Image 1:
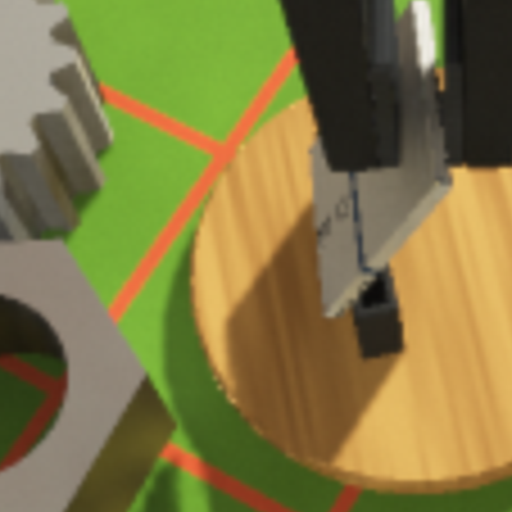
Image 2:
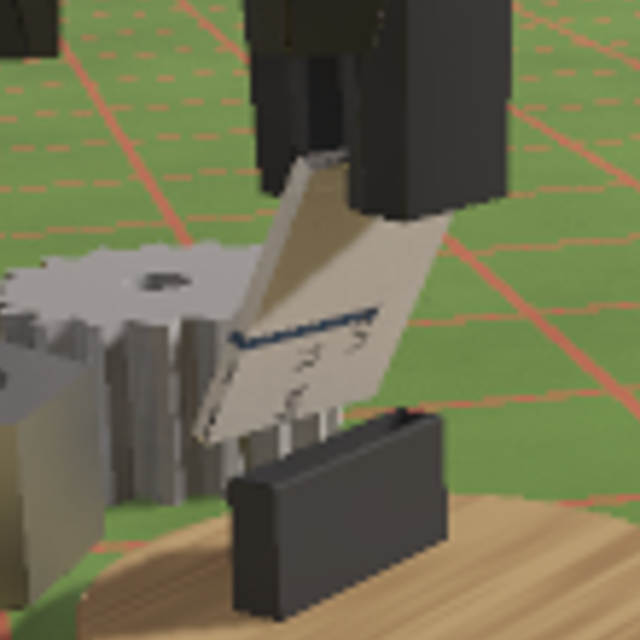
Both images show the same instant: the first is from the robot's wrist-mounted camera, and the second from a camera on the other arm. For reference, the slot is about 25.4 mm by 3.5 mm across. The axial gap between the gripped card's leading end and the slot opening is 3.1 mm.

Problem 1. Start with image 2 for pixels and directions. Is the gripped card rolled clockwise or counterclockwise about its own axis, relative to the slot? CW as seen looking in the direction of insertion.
clockwise

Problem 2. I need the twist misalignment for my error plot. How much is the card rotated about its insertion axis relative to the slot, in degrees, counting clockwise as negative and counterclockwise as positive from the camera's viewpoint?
-6°

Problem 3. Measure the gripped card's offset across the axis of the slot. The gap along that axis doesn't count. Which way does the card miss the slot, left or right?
left

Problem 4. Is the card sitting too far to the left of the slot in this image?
Yes

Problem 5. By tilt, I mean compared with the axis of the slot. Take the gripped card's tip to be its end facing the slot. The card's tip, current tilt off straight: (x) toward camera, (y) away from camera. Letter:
y

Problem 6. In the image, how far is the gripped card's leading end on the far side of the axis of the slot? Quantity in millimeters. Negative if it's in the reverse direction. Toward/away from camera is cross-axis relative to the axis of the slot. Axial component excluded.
0.7

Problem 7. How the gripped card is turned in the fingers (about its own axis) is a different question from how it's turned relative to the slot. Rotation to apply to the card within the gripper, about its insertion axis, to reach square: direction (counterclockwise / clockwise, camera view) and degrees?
clockwise, 7°

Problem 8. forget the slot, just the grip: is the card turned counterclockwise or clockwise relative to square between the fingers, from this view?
counterclockwise

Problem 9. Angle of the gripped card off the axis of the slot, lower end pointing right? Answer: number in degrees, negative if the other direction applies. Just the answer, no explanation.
-21
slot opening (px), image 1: (356, 218)
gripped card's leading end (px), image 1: (323, 232)
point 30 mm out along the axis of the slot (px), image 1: (335, 91)
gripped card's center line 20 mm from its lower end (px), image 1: (387, 148)
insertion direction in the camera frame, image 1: [0.04, 0.35, 0.94]
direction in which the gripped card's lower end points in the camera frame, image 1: [-0.42, 0.39, 0.82]
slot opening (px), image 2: (339, 444)
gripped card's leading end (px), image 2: (285, 415)
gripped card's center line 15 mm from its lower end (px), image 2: (335, 293)
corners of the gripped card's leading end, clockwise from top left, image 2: (192, 433), (360, 385), (374, 397), (205, 446)
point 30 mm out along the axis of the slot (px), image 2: (327, 146)
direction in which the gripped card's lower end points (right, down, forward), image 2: [-0.28, 0.77, 0.57]
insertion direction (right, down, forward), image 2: [0.06, 0.96, 0.29]
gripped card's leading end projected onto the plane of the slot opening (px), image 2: (287, 444)
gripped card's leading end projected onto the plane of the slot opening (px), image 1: (325, 243)
